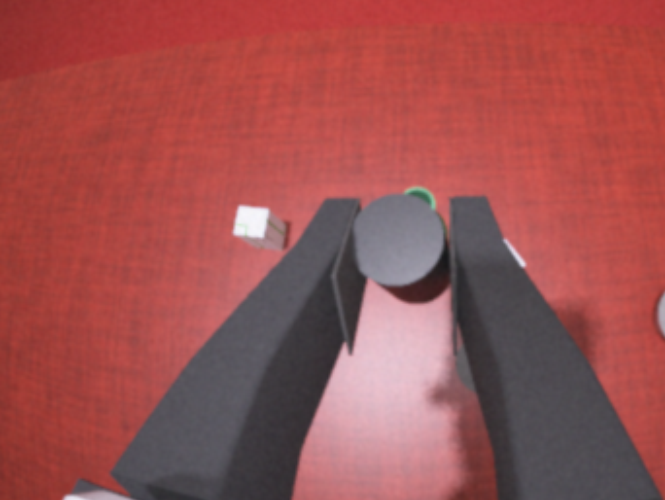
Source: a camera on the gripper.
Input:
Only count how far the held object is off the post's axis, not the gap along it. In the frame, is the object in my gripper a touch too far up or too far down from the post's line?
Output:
down
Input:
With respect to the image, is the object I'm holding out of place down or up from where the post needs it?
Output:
down
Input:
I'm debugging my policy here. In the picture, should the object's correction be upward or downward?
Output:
Upward
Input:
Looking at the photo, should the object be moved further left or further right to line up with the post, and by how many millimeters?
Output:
Further left, 4 mm
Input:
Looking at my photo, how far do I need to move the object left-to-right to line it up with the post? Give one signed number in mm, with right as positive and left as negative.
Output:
-4 mm
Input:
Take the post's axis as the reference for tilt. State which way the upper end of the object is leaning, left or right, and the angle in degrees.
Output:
Left, 5 degrees
